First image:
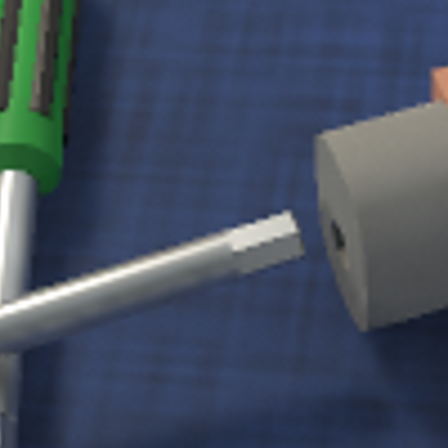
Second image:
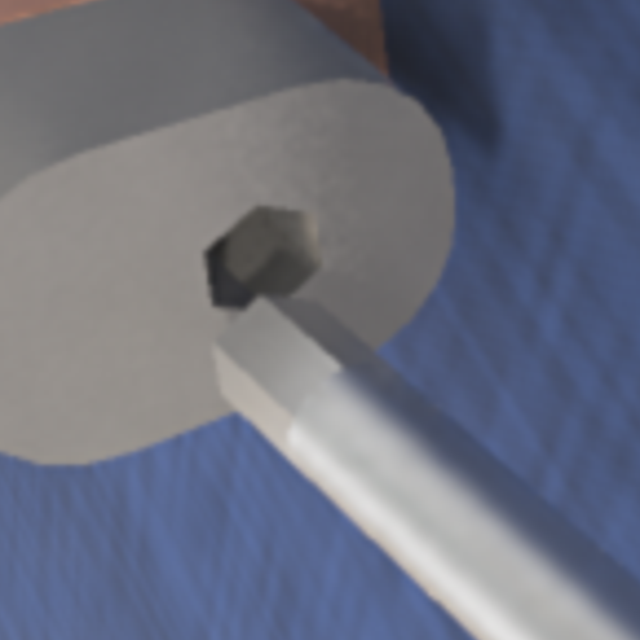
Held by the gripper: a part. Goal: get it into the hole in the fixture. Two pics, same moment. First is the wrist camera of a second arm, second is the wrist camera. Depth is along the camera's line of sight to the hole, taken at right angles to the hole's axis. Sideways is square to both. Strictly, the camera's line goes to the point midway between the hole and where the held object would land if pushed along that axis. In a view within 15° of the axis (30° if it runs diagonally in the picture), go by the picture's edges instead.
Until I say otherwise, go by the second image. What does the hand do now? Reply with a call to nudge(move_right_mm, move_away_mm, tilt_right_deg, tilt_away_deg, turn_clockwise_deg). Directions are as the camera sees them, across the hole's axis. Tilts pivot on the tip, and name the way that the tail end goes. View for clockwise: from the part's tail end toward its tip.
nudge(3.3, -0.5, -3, -2, 0)

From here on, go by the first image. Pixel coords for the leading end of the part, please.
(298, 234)

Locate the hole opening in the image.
(340, 245)

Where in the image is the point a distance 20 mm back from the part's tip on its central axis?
(165, 277)

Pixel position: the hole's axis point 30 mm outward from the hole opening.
(140, 303)

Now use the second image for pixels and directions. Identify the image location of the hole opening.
(264, 259)

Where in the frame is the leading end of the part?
(264, 342)

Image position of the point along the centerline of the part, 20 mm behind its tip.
(444, 505)

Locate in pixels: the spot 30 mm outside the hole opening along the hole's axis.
(510, 506)

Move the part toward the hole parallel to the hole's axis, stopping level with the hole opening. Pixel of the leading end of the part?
(225, 300)

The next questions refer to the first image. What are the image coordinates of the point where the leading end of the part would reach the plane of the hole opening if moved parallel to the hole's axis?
(335, 223)

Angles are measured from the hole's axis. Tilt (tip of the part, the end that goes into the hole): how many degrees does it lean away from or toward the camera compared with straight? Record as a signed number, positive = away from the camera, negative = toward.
-3°

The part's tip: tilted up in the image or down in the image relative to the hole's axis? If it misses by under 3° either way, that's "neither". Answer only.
neither

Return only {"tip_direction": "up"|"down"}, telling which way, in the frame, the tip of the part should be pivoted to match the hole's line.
{"tip_direction": "down"}
